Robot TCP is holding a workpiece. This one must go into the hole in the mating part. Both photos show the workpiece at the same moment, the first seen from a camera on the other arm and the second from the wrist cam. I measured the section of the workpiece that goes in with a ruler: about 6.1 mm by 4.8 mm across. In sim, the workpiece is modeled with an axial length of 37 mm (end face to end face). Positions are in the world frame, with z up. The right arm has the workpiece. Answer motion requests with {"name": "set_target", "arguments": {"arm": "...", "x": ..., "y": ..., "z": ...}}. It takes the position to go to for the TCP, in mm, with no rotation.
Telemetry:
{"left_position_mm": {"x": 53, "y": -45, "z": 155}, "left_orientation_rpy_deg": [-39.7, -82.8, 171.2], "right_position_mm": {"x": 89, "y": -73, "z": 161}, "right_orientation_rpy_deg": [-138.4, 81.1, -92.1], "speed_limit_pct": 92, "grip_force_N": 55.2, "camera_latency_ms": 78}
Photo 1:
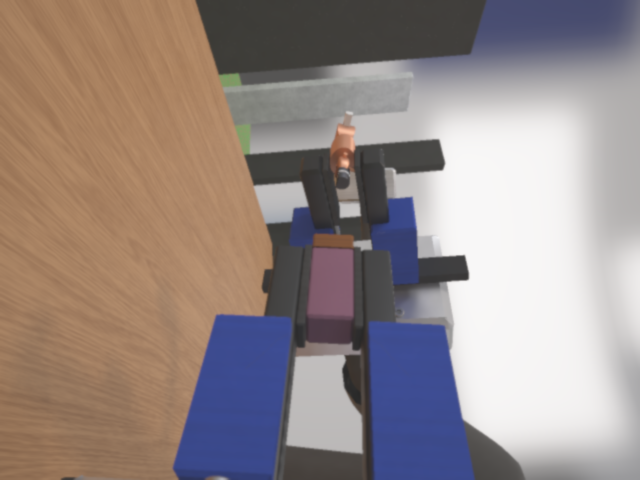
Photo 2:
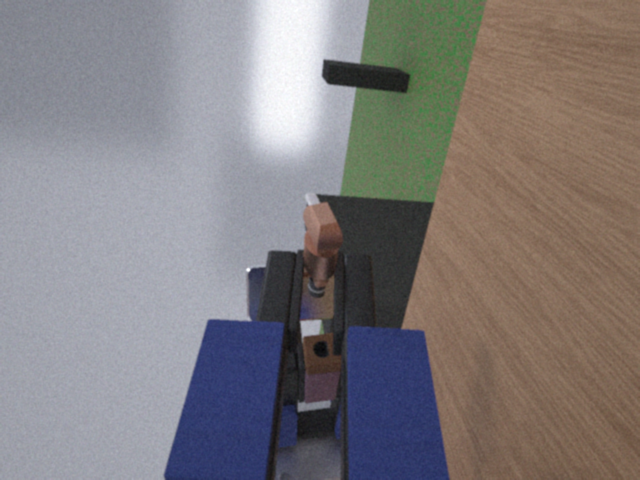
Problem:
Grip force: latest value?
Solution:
55.2 N
